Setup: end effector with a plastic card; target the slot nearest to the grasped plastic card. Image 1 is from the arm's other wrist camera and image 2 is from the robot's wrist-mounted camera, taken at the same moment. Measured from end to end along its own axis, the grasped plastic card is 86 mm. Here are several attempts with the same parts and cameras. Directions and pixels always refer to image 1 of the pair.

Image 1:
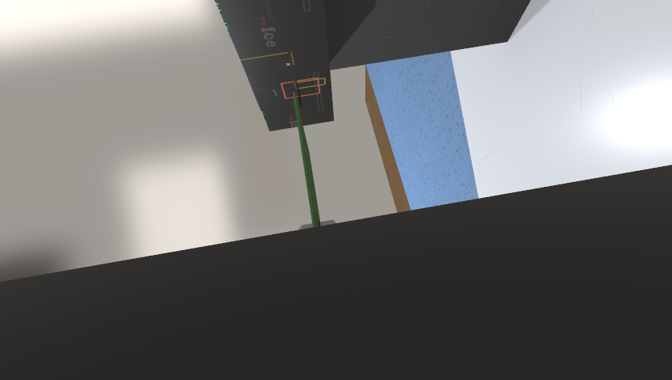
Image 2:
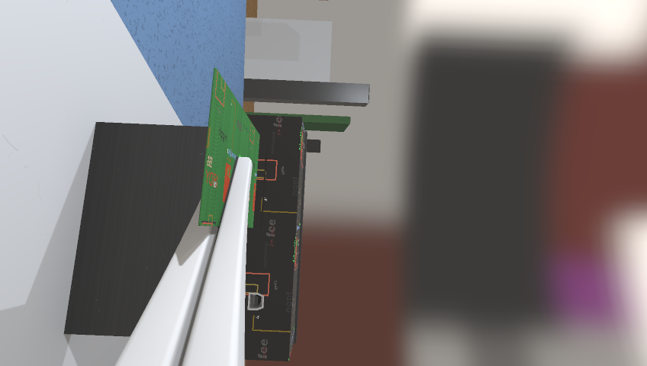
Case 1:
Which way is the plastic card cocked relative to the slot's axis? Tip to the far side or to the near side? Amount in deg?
0.0°
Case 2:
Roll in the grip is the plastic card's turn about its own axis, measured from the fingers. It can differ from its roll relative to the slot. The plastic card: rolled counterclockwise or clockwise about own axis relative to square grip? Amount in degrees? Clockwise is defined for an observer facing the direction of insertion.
0.0°
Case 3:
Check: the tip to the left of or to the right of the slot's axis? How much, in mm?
0 mm
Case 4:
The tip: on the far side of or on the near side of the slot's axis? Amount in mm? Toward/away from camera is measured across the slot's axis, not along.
0 mm
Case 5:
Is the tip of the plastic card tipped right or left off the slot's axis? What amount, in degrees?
0.0°
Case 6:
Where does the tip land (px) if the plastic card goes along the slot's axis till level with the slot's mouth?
(294, 75)
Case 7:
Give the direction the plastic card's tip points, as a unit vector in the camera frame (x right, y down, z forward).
[-0.17, -0.92, 0.36]
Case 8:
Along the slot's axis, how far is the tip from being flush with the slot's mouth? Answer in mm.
29 mm

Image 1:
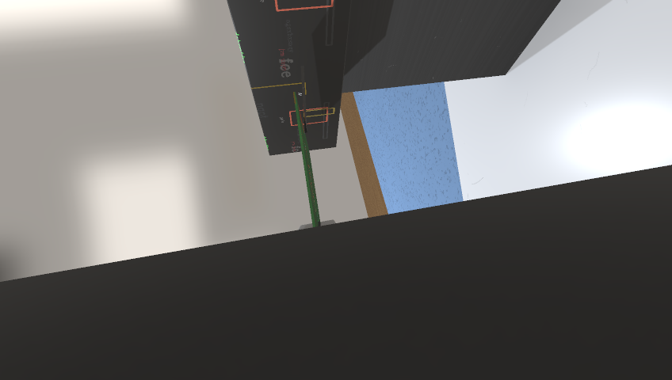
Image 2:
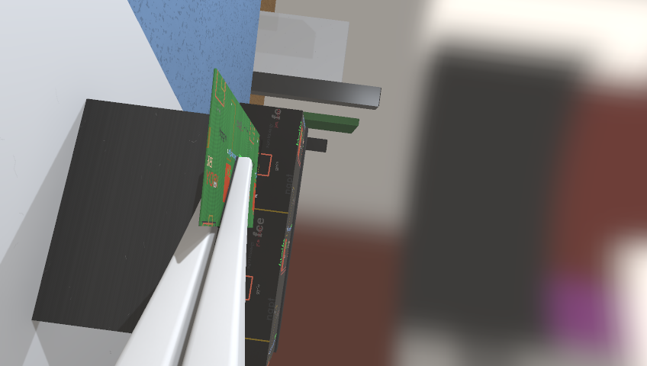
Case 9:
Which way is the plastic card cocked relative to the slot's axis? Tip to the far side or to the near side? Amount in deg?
0.1° to the far side
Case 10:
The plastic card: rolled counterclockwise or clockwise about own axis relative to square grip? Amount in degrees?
0.0°
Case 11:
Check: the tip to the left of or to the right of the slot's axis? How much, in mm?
3 mm left
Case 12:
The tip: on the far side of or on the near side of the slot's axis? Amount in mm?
0 mm
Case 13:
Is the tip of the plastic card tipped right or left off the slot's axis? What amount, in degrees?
0.1° right
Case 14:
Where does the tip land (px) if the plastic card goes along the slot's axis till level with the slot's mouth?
(299, 104)
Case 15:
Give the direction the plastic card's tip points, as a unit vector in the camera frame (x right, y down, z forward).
[-0.17, -0.92, 0.36]
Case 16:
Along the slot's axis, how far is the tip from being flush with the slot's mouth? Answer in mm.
12 mm

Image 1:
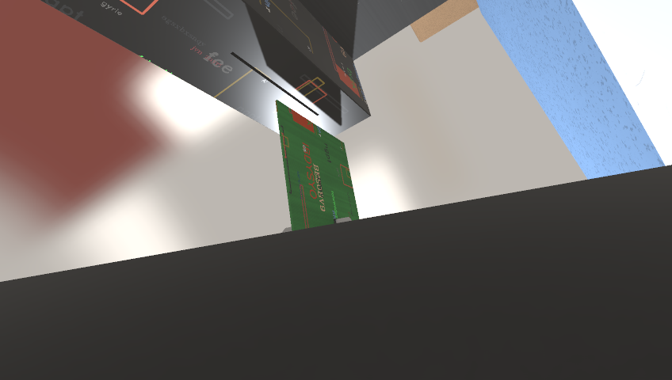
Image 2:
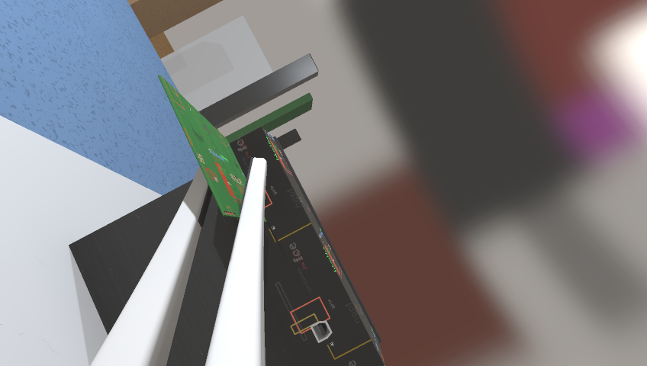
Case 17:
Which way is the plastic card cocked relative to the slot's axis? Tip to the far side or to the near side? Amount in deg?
4.3° to the near side
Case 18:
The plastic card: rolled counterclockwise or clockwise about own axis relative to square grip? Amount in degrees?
29.5° counterclockwise
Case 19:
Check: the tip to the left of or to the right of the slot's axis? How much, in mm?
11 mm right
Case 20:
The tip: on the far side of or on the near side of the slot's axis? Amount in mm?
21 mm to the far side
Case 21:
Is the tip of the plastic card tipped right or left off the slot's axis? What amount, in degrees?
3.2° right
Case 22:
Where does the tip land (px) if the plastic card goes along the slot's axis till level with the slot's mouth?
(311, 113)
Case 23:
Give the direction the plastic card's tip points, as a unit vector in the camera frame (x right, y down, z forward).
[-0.17, -0.92, 0.36]
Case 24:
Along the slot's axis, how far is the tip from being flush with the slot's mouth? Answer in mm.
7 mm
